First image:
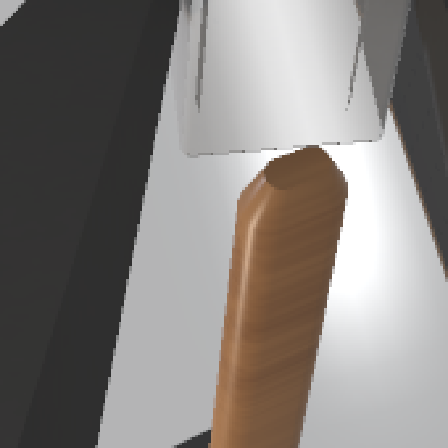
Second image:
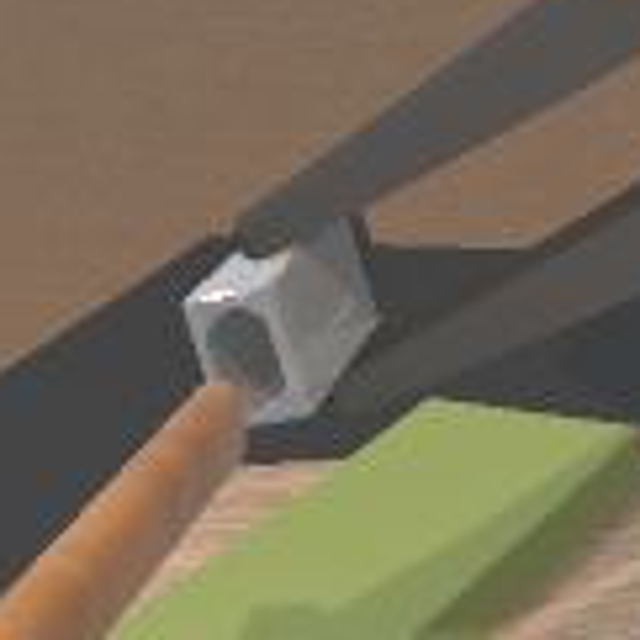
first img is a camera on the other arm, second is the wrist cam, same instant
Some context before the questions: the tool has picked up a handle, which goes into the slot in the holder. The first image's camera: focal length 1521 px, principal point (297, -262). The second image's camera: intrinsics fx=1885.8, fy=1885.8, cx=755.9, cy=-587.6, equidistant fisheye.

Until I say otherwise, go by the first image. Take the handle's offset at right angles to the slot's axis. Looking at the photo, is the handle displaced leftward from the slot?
No

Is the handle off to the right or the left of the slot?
It's off to the right.
